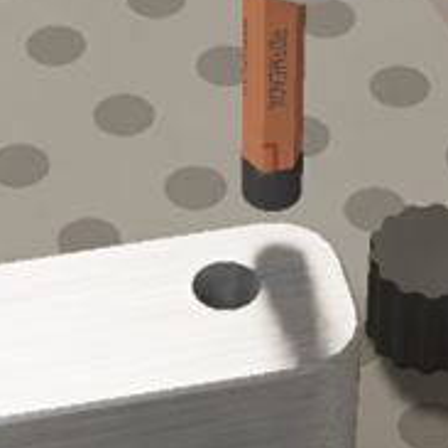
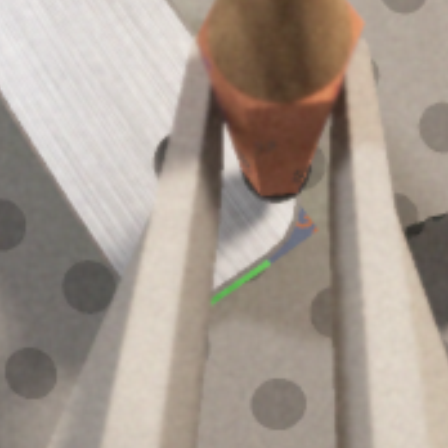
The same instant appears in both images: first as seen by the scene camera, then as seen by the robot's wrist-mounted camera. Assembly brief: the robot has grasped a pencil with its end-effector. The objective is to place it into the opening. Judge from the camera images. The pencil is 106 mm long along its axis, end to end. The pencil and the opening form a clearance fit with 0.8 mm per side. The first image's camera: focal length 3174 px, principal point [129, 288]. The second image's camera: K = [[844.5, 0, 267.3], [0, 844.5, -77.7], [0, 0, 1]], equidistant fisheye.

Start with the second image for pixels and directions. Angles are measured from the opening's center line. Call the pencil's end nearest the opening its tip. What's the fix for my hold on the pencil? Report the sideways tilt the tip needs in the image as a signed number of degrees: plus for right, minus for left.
-2.3°
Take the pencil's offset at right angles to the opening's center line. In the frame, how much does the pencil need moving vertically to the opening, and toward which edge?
2 mm, toward the top edge
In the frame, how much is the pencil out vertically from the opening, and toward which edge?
2 mm, toward the bottom edge
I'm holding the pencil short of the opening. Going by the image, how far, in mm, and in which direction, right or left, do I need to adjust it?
14 mm, left
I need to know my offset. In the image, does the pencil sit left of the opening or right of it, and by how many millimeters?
Right of it, 14 mm
